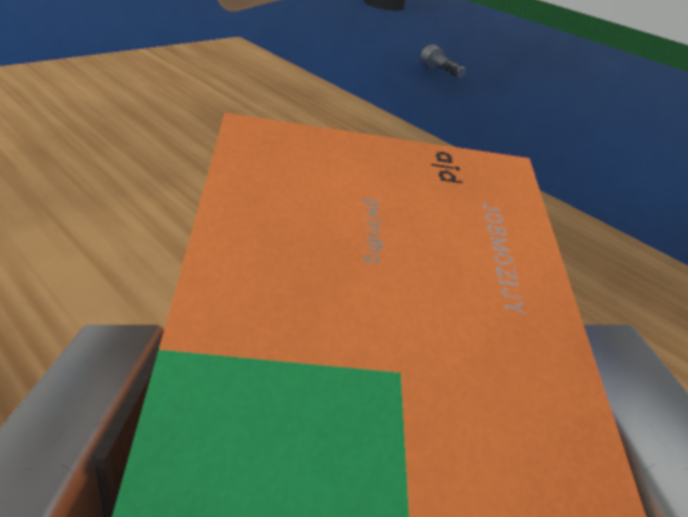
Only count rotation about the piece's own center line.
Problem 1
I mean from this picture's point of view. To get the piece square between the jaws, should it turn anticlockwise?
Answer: Yes

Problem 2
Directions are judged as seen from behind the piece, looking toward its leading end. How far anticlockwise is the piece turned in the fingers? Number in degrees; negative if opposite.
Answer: -11

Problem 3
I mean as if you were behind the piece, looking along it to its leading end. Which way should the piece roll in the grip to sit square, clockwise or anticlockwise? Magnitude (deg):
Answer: 11 deg anticlockwise

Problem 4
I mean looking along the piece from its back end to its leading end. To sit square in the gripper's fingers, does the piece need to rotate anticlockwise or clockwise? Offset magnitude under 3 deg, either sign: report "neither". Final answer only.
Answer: Anticlockwise

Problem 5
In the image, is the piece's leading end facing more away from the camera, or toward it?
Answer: Away
